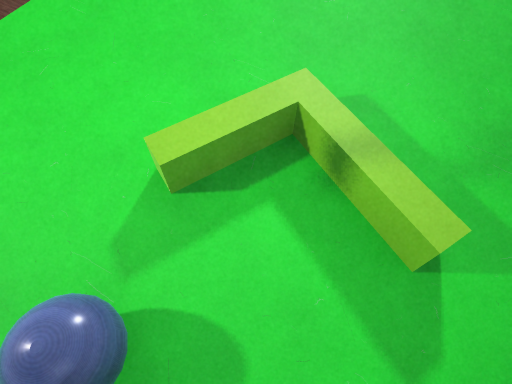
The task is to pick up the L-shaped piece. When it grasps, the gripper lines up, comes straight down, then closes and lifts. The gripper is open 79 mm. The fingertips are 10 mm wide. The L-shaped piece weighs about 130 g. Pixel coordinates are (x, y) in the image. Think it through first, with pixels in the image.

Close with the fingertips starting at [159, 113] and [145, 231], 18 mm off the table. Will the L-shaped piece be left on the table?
Way in: clear.
The fingers overlap it by 11 mm from their tips.
They meet a corner or a slope.
That's too steep for friction to hold.
Answer: Yes
